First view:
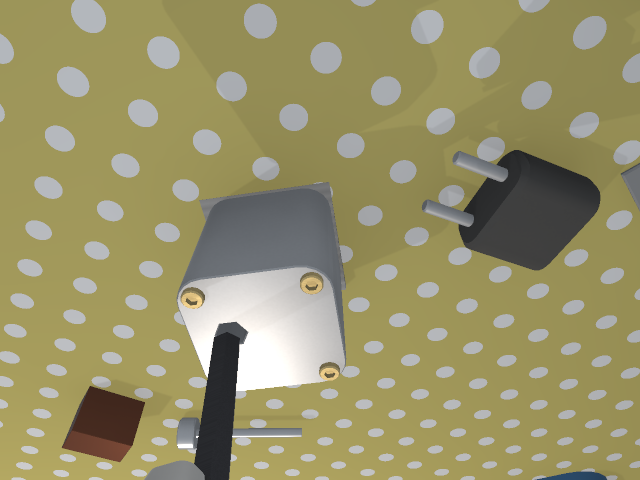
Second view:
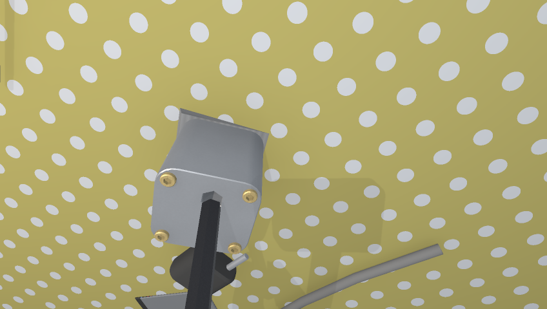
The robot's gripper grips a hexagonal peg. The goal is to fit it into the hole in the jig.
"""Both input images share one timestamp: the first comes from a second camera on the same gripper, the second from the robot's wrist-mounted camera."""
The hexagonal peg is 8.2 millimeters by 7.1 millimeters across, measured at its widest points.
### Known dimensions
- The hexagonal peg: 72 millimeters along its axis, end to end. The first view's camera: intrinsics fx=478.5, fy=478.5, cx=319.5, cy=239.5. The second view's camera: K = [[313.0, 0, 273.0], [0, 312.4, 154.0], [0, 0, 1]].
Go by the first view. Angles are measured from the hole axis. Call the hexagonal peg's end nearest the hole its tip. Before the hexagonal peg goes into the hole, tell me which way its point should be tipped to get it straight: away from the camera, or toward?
Toward
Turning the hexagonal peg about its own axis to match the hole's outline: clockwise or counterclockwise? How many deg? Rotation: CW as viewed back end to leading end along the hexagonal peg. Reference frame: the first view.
15° clockwise
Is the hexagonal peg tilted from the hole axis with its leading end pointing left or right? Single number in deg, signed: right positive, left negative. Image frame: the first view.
-4
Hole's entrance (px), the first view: (231, 334)
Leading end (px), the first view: (226, 343)
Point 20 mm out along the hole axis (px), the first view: (219, 389)
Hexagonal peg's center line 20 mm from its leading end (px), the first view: (220, 396)
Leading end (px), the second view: (211, 205)
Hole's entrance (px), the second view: (211, 200)
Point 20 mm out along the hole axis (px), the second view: (203, 235)
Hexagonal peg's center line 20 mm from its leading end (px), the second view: (206, 246)
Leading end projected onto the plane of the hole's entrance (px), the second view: (213, 199)
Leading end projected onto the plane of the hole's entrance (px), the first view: (229, 333)
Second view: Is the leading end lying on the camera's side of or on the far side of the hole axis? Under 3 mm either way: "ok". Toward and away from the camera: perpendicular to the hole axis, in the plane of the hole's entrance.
ok
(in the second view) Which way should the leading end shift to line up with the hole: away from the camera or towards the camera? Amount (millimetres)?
1 mm away
